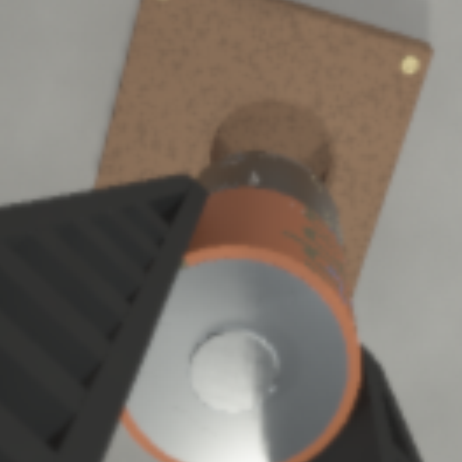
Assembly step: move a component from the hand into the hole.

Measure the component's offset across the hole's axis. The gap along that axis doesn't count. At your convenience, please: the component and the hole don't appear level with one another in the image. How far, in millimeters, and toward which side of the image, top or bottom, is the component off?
Toward the top, 6 mm

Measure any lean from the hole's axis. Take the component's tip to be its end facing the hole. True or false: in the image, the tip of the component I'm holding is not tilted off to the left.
False

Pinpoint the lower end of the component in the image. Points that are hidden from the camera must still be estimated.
[256, 232]

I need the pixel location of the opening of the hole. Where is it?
[269, 161]

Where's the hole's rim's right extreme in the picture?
[330, 161]

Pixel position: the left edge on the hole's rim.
[209, 161]

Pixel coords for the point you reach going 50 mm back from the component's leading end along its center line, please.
[239, 334]

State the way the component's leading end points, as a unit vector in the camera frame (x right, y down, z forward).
[-0.05, -0.18, 0.98]

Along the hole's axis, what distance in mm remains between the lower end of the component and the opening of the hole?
Unclear from this far: about 66 to 92 mm. A closer look would settle it.

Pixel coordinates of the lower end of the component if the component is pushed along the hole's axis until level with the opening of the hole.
[284, 139]

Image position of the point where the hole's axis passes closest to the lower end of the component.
[236, 262]
